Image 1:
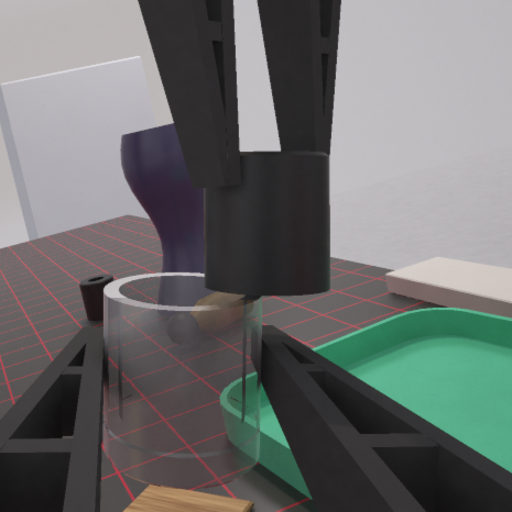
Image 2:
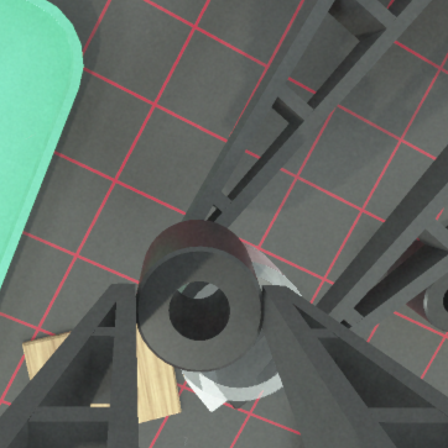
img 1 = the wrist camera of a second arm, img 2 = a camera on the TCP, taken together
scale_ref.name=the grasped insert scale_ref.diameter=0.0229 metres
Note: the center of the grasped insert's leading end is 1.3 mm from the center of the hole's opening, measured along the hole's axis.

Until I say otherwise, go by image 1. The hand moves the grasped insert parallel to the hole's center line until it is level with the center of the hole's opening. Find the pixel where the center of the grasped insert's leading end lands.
x=266, y=293

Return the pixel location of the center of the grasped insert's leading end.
x=266, y=286

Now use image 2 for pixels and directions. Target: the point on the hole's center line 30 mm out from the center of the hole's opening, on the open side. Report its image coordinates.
x=264, y=379

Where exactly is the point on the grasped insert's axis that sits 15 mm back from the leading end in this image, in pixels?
x=198, y=295

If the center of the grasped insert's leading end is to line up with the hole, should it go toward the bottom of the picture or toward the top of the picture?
down

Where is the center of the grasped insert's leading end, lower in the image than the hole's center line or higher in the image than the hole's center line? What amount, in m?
0.013 m higher

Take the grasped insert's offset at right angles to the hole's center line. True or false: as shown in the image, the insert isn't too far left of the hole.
False

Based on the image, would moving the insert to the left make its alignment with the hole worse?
Yes

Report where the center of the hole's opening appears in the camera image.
x=240, y=331

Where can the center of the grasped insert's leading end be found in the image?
x=197, y=273

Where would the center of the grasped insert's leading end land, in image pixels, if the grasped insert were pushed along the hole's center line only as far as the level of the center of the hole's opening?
x=196, y=272

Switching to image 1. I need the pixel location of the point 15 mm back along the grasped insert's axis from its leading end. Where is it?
x=265, y=205

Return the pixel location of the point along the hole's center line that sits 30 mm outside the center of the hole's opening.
x=183, y=130

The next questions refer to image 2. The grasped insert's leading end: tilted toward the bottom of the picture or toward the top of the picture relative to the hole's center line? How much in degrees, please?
4 degrees up

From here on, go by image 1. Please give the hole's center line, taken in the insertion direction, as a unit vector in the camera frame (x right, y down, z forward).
[0.00, 1.00, 0.09]

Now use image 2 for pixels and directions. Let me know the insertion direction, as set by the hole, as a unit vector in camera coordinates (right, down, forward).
[-0.03, -0.03, 1.00]

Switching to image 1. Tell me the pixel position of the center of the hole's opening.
x=182, y=289

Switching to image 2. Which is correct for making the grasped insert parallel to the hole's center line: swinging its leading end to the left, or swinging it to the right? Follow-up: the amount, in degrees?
4 degrees left

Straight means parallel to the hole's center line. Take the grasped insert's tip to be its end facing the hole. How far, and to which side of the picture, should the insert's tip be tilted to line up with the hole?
4° to the left

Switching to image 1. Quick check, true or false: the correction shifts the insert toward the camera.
False

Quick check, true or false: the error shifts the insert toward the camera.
True
